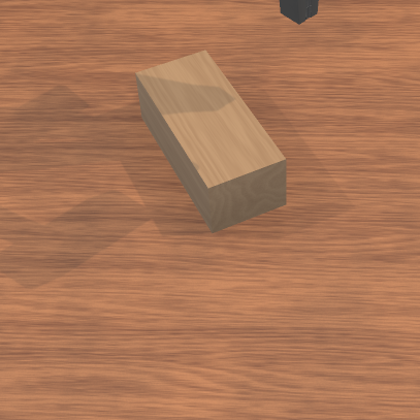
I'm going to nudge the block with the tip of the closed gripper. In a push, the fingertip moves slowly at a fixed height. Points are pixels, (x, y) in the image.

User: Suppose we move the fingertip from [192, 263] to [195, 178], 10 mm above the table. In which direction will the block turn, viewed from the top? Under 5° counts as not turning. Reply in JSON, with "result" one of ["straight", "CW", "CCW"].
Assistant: {"result": "CCW"}
